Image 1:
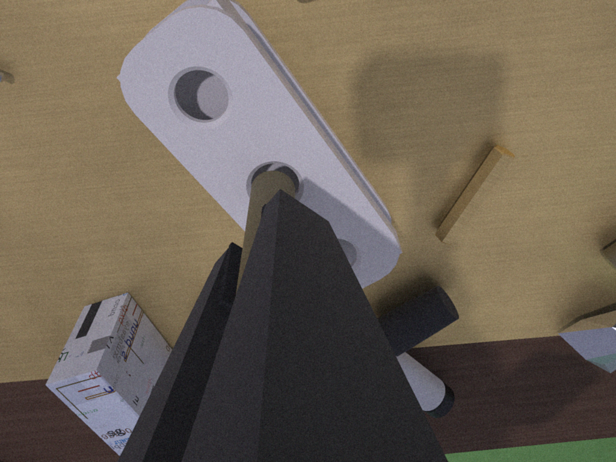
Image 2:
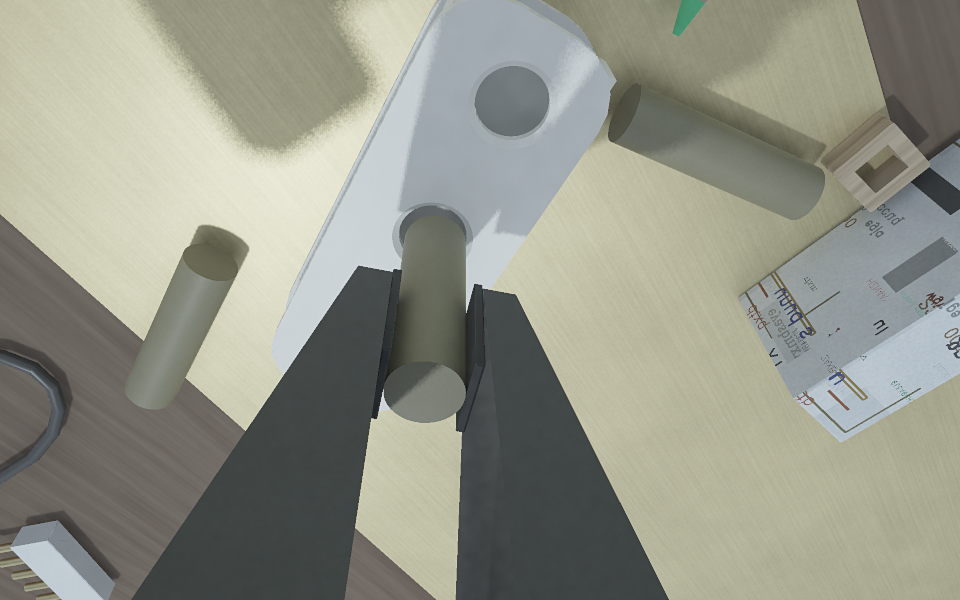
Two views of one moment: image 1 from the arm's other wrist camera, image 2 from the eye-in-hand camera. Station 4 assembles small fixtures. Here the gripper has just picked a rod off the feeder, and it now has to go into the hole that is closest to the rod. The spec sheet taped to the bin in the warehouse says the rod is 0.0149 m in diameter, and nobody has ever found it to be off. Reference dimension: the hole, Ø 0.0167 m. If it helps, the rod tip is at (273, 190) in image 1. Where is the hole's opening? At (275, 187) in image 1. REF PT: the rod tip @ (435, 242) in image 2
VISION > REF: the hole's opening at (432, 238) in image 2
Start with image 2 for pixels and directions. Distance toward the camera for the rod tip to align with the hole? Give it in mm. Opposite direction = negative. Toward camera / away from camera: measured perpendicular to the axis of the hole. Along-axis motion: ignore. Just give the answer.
0
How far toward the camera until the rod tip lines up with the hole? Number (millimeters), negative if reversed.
0
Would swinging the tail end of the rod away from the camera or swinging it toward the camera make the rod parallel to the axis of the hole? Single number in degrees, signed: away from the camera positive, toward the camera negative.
0
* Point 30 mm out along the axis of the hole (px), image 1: (271, 238)
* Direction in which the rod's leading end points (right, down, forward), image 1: [-0.02, -0.57, 0.82]
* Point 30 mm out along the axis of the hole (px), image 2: (427, 309)
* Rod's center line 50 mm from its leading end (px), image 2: (425, 377)
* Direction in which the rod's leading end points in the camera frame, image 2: [-0.02, -0.57, 0.82]
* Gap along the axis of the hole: 1 mm
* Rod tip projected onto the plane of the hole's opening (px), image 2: (435, 240)
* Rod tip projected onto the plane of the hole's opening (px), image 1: (273, 188)
